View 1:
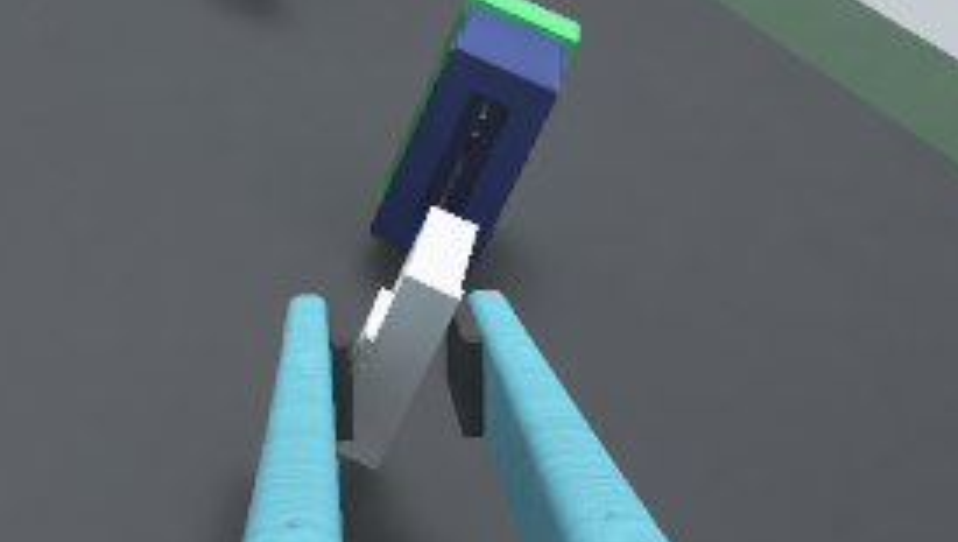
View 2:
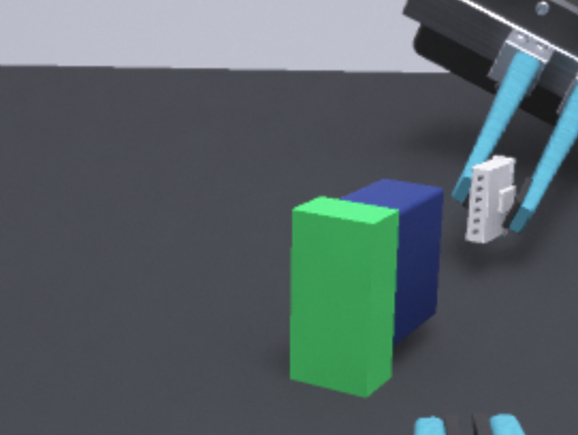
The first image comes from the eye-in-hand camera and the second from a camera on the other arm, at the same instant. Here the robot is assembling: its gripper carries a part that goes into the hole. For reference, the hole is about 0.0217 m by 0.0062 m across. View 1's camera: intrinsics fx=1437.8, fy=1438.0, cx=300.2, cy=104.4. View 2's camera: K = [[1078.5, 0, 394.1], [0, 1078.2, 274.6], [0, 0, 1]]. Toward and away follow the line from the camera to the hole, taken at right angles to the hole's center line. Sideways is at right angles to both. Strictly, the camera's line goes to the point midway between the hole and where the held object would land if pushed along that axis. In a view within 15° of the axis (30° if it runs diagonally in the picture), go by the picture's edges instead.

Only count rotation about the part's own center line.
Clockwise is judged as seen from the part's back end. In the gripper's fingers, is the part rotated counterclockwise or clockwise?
clockwise

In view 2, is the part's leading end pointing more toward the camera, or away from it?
toward

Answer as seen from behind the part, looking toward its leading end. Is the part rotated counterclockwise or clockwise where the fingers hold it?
clockwise

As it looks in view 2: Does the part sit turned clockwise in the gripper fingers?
no
